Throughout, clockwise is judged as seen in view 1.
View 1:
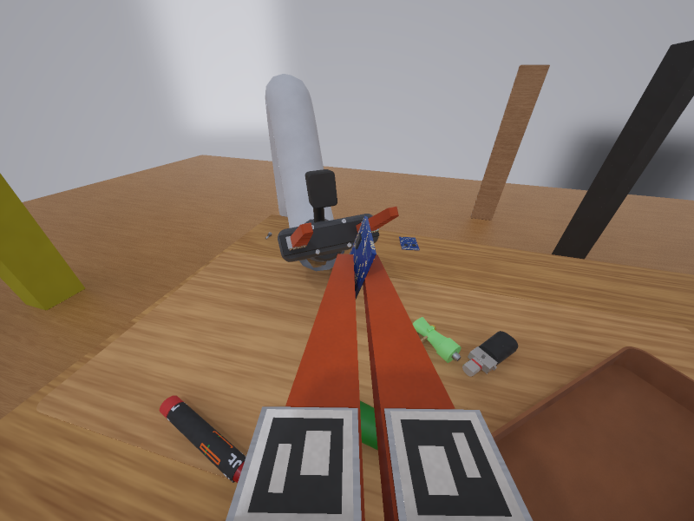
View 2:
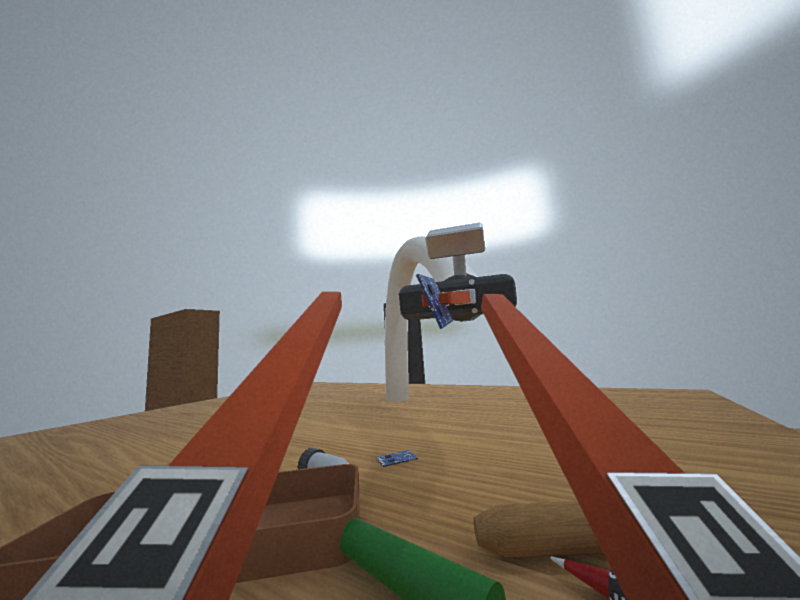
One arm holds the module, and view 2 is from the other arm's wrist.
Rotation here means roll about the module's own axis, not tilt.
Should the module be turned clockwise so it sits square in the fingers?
No

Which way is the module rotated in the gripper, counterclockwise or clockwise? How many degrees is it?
19° clockwise
